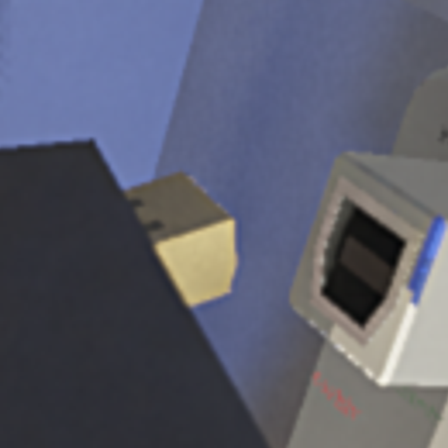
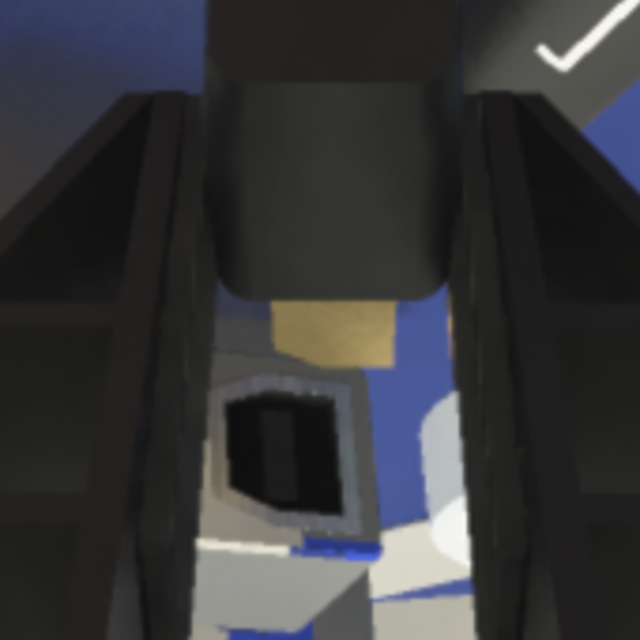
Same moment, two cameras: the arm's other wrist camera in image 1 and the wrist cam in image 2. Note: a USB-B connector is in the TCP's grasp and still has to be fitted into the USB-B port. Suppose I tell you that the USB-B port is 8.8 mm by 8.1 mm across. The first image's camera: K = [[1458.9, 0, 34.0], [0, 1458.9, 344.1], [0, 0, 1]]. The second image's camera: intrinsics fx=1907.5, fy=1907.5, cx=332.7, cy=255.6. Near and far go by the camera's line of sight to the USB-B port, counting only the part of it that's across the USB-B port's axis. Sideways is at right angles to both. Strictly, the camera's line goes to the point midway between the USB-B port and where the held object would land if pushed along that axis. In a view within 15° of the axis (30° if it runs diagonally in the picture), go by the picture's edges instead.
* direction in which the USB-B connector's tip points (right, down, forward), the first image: [0.92, -0.31, 0.25]
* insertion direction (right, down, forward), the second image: [-0.38, 0.48, 0.79]
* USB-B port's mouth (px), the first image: x=358, y=265
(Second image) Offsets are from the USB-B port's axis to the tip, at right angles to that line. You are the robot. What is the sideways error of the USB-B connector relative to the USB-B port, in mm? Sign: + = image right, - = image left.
-3.4 mm
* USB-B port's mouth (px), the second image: x=283, y=450
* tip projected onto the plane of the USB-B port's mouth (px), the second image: x=274, y=382
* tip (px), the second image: x=333, y=311
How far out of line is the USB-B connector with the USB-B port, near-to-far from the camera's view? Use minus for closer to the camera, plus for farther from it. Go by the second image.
+3.6 mm
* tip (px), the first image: x=211, y=234
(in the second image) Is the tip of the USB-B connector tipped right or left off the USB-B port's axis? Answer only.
right
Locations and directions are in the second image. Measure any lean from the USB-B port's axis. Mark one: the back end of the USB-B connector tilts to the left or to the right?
left
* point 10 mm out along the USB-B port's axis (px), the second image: x=342, y=385
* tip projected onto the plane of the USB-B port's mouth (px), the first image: x=322, y=242
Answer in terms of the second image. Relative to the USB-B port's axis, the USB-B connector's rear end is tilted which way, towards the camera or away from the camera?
towards
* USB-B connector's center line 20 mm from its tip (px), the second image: x=333, y=136
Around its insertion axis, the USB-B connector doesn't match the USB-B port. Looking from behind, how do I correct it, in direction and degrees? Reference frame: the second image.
Counter-clockwise by 4°
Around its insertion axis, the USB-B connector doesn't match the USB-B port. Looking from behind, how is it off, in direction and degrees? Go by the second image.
Clockwise by 4°
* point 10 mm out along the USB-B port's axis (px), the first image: x=248, y=258
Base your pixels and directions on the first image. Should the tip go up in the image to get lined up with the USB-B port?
no
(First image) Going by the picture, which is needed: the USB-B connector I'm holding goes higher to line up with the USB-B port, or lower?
lower
